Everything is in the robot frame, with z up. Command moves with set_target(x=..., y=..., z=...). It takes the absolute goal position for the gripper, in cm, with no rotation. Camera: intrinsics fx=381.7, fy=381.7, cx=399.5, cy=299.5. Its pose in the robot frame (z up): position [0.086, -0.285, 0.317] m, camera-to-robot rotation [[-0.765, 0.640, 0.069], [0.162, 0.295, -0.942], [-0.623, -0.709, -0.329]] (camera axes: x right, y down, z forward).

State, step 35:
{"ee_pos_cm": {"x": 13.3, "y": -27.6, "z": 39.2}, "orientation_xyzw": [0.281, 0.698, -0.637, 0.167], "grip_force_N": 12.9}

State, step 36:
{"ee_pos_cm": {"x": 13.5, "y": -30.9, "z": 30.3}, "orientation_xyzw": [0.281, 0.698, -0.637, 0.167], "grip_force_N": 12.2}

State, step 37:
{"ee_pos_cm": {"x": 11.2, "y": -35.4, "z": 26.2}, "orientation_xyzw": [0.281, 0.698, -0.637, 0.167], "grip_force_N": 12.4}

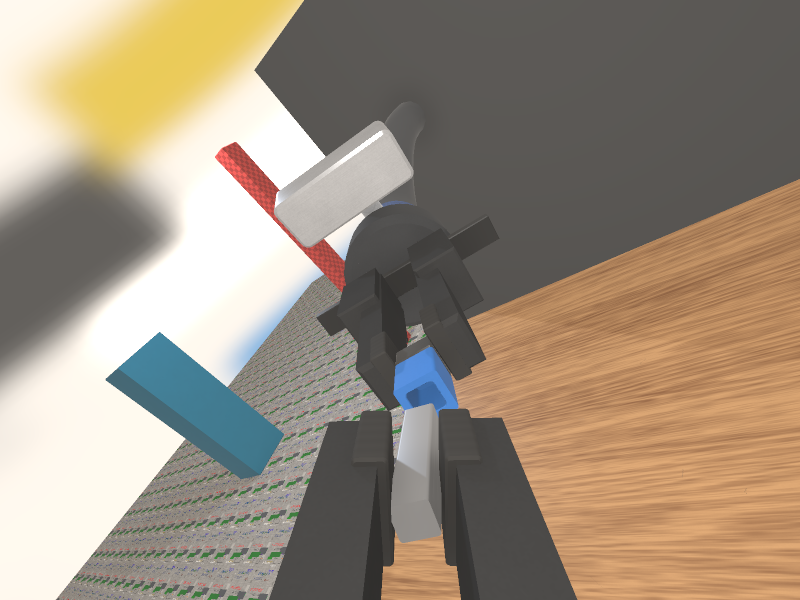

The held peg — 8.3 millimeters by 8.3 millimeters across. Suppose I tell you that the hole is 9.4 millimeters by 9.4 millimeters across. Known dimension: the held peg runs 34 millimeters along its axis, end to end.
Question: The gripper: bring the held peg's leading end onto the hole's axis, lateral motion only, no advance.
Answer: set_target(x=11.1, y=-35.4, z=26.1)
